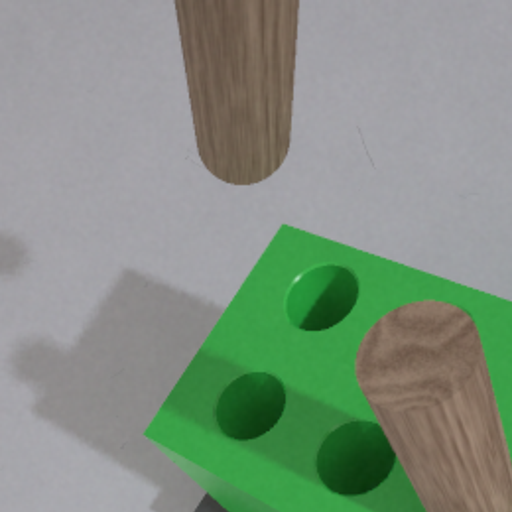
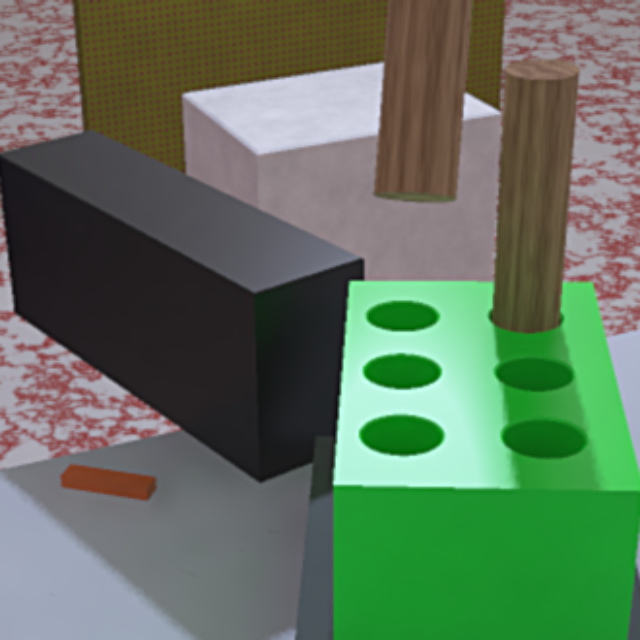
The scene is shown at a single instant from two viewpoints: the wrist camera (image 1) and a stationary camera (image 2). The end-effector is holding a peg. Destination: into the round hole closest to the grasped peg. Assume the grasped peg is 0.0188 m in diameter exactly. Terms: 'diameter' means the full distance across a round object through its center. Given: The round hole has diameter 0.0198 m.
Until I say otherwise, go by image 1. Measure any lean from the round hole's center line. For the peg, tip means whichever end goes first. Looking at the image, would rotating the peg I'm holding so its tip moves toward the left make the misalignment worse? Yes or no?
Yes

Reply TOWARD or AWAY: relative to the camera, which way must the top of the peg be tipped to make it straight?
AWAY

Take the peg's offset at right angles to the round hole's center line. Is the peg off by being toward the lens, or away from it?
Toward the lens, 5 mm.

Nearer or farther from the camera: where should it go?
farther

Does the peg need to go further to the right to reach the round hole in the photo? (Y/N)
N

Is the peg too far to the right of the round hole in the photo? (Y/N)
Y
